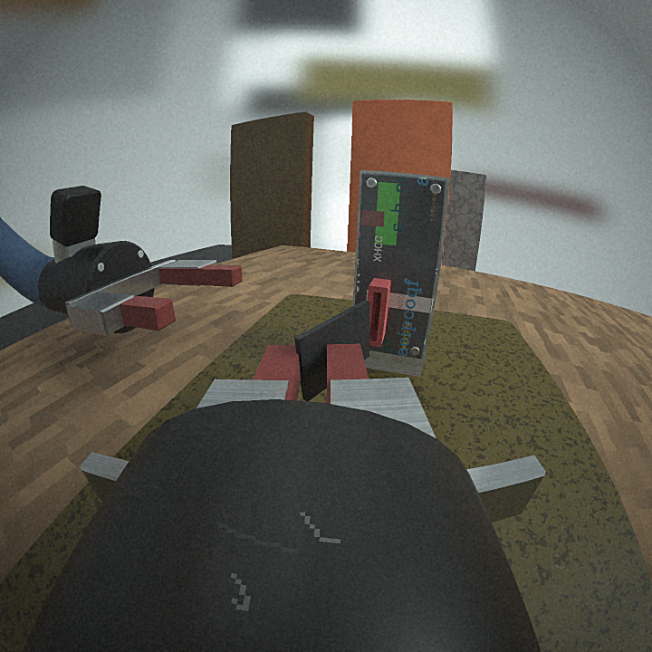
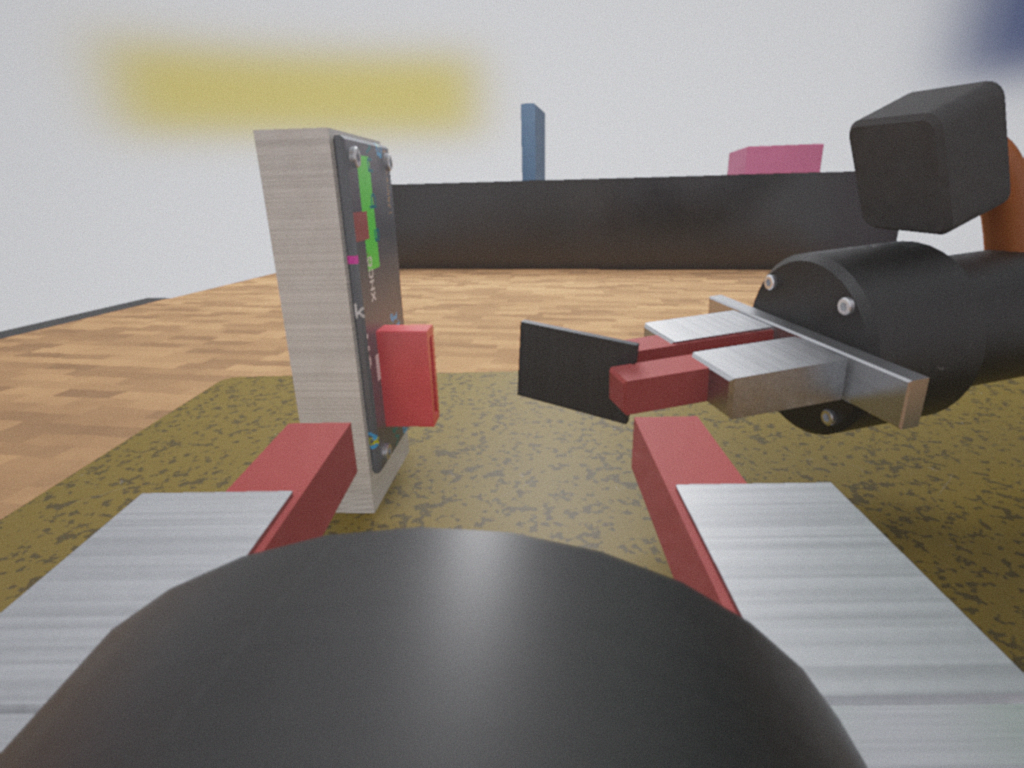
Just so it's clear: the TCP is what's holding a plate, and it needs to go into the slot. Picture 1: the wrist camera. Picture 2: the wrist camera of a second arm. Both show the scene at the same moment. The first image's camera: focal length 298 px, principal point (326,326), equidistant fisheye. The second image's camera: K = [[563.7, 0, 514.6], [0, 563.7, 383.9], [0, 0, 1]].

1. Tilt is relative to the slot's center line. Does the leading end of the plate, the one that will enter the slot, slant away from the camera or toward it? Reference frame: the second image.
away
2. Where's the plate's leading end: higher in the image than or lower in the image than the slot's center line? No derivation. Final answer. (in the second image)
higher
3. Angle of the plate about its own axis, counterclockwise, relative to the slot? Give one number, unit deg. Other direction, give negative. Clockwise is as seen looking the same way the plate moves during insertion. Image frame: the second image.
3.7
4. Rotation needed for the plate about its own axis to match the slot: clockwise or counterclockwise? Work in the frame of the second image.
clockwise
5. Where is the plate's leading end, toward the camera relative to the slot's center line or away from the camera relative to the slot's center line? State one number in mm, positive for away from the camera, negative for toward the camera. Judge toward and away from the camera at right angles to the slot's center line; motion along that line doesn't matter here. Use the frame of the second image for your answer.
-1.3
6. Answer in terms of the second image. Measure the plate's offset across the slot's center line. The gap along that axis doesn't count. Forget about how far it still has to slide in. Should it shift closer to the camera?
No
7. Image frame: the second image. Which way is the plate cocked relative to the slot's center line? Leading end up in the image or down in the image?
up
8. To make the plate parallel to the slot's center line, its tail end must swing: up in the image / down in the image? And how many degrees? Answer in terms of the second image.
up, 12.6°
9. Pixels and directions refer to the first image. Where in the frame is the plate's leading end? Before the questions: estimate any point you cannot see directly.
(367,329)
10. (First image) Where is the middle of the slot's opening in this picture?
(375,317)
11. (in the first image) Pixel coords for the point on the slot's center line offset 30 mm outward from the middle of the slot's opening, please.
(364,342)
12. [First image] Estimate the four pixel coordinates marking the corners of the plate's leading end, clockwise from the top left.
(364,300), (369,301), (369,356), (365,354)
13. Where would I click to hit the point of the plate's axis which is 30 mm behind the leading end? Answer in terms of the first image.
(318,360)
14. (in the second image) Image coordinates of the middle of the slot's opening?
(433,376)
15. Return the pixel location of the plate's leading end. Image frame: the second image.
(520,358)
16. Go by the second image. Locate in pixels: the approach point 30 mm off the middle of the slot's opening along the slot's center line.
(522,375)
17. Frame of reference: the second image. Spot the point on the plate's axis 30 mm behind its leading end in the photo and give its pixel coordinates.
(605,378)
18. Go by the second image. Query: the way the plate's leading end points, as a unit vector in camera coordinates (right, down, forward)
[-0.87, -0.23, 0.43]
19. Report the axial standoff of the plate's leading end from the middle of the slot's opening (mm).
29.4 mm
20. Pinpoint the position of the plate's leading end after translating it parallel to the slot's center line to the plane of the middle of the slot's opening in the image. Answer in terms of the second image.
(432,358)
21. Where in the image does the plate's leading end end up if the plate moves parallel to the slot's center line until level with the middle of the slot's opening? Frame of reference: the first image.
(377,306)
